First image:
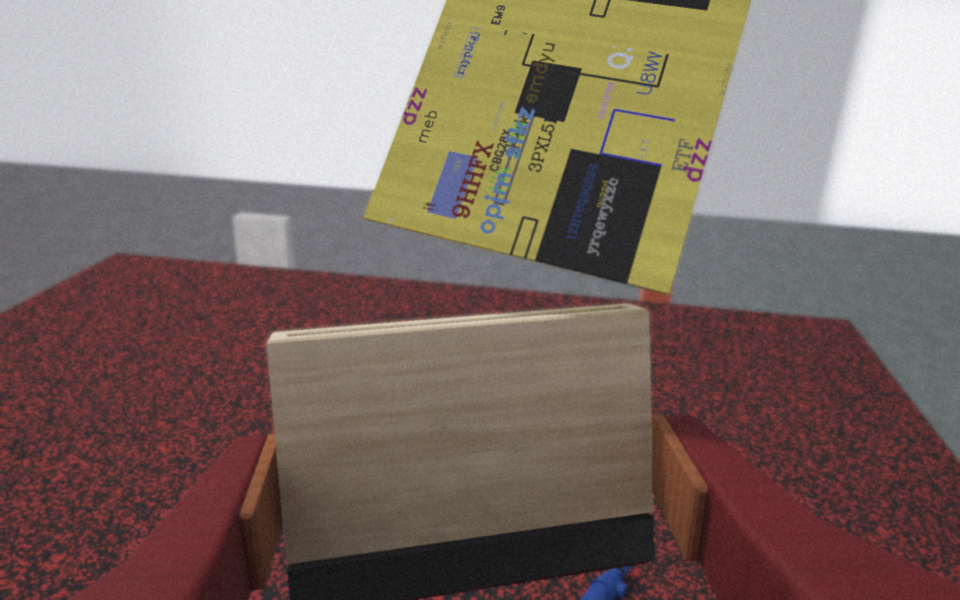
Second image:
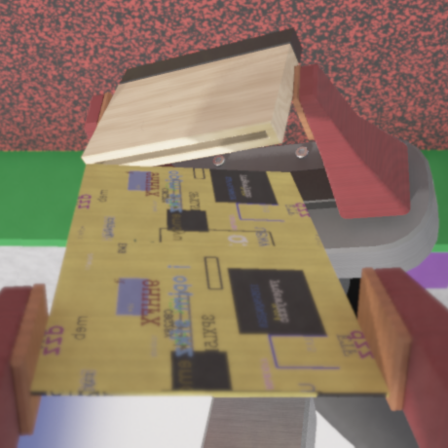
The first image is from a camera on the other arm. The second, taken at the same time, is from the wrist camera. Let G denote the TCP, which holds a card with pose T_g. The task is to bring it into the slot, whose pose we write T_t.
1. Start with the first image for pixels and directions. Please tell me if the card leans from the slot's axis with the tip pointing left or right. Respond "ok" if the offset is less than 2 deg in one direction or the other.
Left
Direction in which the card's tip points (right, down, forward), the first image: [-0.31, 0.93, -0.20]

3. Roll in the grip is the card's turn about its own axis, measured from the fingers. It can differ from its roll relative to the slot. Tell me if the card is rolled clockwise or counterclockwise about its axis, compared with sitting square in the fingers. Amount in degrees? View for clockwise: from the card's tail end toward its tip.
Clockwise, 5 deg
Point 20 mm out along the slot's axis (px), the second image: (156, 203)

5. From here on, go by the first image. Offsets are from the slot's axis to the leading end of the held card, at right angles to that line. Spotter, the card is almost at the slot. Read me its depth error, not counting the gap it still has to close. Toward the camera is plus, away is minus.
-2.8 mm
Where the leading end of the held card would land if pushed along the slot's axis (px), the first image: (509, 315)

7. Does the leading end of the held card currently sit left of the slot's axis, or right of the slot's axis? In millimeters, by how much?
Right, 7.6 mm

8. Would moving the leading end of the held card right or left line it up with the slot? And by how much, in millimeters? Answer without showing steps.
Left, 7.6 mm
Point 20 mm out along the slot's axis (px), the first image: (456, 196)
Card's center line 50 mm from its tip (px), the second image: (201, 268)
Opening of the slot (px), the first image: (463, 320)
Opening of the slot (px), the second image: (176, 151)
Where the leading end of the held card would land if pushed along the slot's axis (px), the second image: (198, 143)

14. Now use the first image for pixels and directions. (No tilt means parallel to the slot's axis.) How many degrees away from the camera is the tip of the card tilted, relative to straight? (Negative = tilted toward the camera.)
-19°

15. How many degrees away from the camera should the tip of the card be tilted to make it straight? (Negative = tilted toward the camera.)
19°
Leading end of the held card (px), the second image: (189, 169)
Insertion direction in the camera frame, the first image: [0.05, 0.99, 0.13]

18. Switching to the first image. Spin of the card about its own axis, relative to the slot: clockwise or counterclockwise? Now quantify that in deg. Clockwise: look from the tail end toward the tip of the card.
Clockwise, 28 deg
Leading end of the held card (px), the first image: (506, 254)
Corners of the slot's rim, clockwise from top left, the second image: (93, 163), (265, 131), (268, 138), (97, 169)

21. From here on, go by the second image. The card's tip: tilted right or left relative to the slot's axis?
Left
